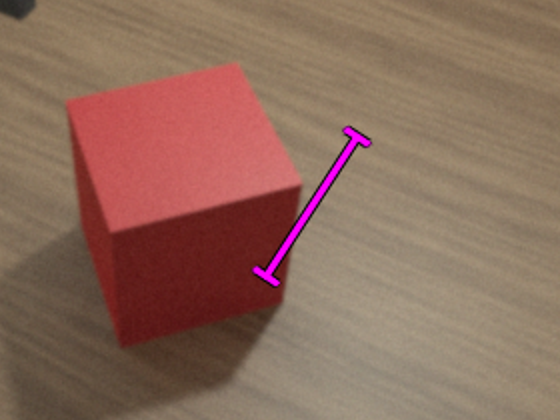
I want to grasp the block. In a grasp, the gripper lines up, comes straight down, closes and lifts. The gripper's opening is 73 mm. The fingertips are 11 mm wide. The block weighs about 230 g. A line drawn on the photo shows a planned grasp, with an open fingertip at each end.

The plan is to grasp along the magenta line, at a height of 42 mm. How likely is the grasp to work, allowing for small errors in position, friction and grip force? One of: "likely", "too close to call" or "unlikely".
unlikely
